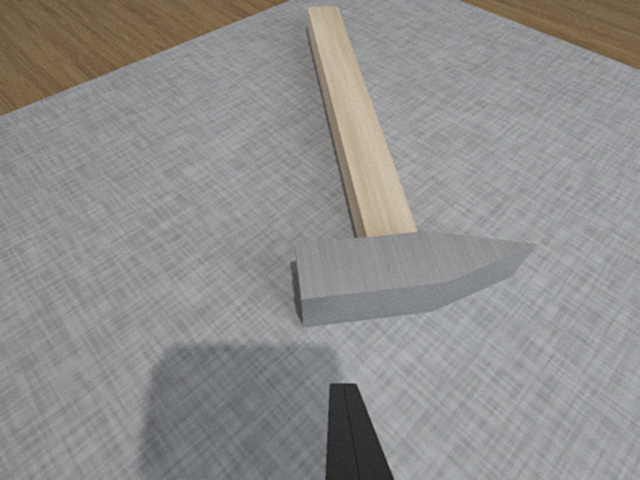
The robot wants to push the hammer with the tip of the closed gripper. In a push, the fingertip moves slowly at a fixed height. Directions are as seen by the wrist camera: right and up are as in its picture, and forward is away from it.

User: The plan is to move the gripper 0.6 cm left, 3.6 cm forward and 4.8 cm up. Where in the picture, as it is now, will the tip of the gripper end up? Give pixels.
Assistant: (324, 251)

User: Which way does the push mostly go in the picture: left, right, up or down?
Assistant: up

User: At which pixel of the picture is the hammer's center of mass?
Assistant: (384, 245)

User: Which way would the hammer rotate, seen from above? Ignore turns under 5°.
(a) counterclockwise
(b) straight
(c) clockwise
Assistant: c
